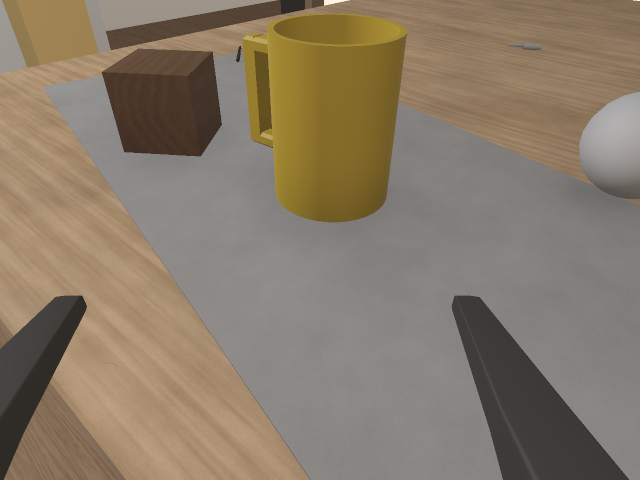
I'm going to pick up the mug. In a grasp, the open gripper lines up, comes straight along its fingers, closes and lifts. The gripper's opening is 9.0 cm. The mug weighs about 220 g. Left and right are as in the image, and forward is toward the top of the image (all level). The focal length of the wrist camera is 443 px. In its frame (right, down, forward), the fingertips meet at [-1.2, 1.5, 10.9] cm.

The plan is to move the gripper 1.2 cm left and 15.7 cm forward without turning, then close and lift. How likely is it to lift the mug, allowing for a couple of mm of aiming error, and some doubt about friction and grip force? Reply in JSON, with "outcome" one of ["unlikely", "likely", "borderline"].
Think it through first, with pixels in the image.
Open fingertips: [187, 84] and [358, 85]
Their height above the table: 7.4 cm
Way in: a finger hits the mug at [361, 100].
Answer: {"outcome": "unlikely"}

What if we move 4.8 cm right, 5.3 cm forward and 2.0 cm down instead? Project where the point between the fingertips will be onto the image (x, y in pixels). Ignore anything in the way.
[415, 237]

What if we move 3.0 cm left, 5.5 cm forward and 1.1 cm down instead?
[201, 210]

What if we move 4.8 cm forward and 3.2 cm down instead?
[286, 269]

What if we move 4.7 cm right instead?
[459, 303]

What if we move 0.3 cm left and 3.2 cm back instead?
[240, 421]

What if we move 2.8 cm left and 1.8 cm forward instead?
[175, 253]

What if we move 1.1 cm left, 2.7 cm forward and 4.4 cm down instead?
[253, 334]

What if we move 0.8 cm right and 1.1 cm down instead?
[305, 332]
